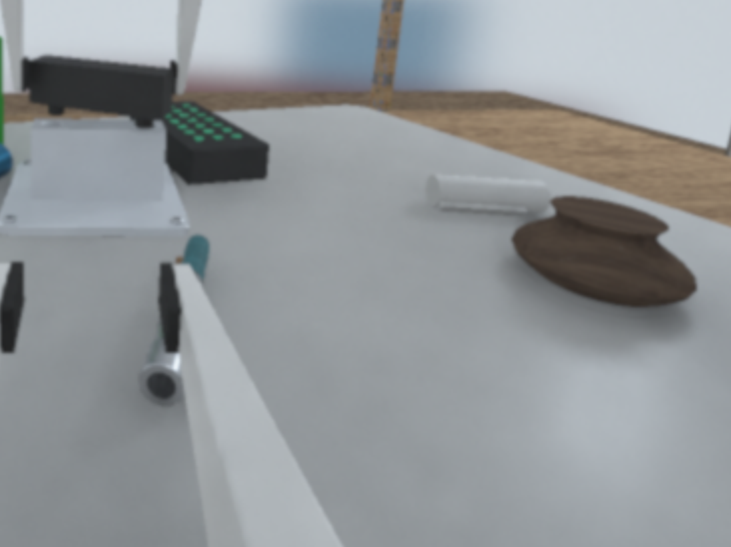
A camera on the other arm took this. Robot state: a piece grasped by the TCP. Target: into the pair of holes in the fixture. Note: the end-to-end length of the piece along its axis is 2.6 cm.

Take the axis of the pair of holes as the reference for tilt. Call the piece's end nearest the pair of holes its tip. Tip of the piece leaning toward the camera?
No
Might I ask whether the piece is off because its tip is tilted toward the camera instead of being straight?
No
